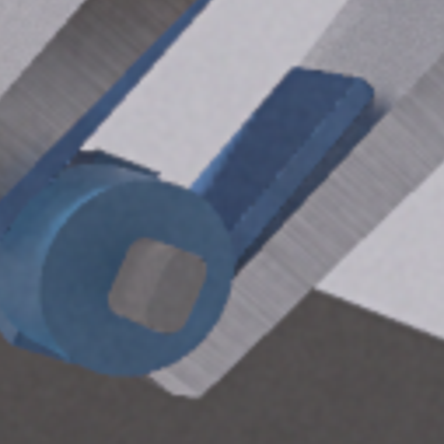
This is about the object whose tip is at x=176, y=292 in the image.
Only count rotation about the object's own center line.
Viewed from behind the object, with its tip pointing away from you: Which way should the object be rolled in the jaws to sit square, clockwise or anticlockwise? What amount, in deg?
Anticlockwise, 18°
